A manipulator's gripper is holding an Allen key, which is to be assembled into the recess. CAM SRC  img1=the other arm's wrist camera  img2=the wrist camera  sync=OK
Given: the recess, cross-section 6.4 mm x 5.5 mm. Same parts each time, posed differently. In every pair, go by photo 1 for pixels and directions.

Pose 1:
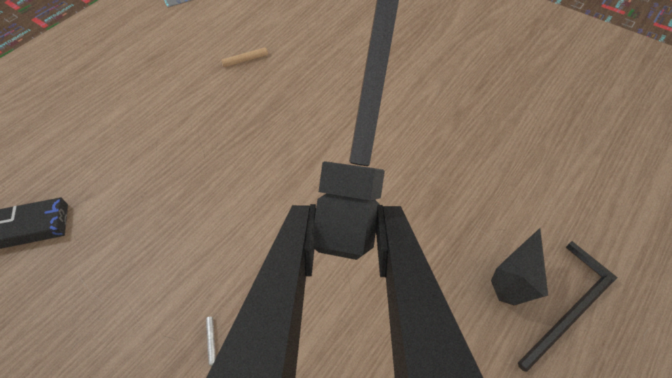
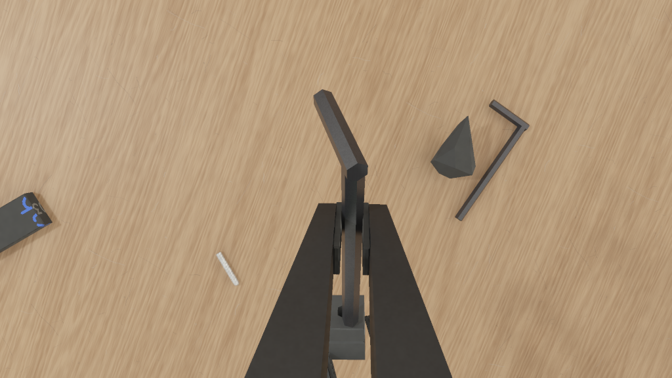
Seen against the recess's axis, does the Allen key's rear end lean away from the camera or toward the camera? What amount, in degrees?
4.9 deg toward
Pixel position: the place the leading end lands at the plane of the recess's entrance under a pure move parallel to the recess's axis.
[358, 165]

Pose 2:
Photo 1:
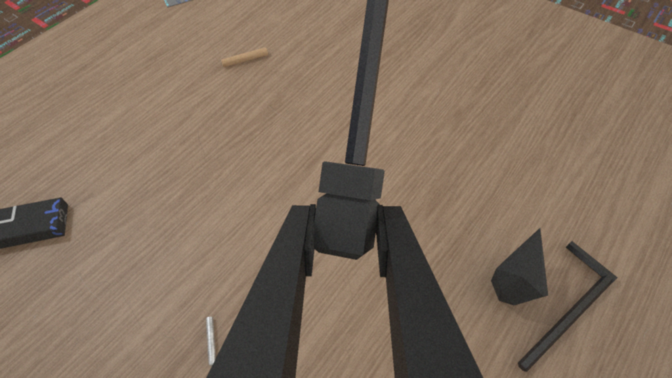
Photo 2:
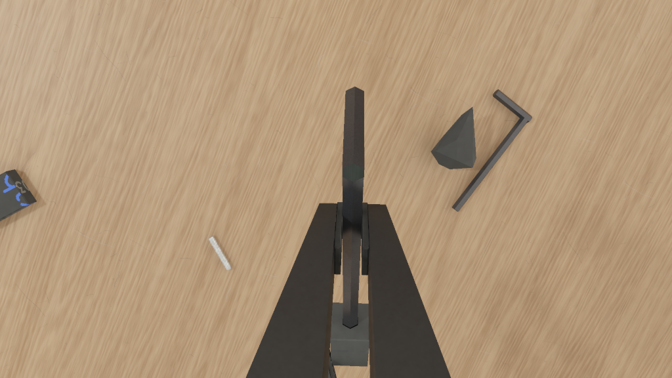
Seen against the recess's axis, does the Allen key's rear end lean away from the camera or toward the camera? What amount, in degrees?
0.0 deg
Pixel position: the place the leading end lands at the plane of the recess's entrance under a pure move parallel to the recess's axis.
[354, 165]

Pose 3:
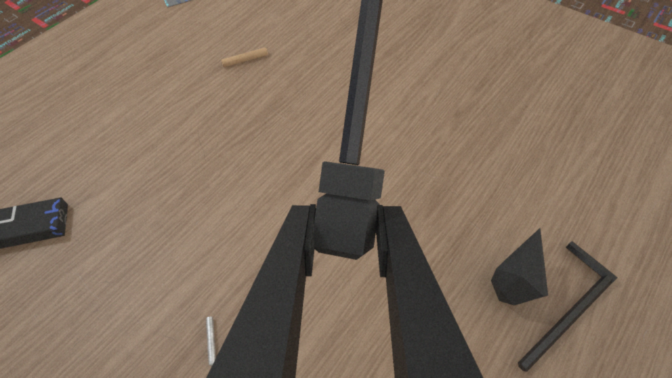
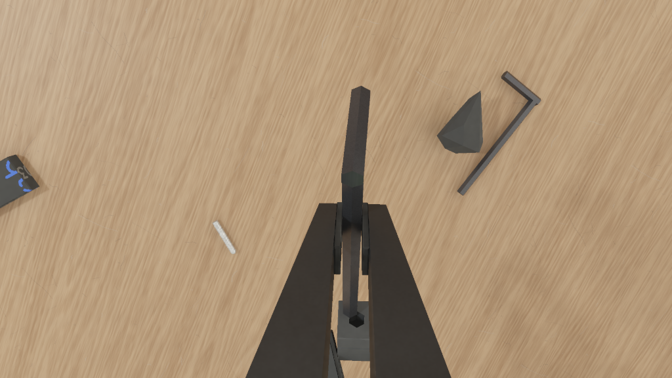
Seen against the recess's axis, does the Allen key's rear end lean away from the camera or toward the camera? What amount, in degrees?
0.1 deg toward
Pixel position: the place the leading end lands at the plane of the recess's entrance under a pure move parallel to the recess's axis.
[348, 164]

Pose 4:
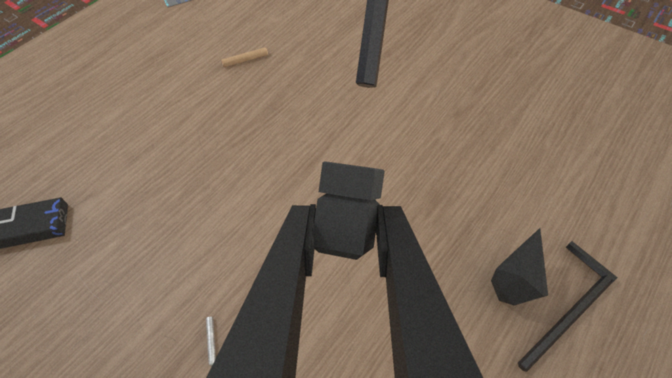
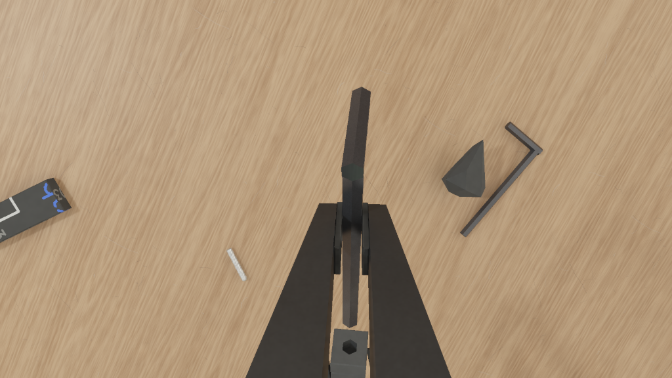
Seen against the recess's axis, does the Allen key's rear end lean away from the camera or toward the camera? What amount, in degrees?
0.1 deg away
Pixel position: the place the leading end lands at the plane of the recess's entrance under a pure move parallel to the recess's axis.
[354, 165]
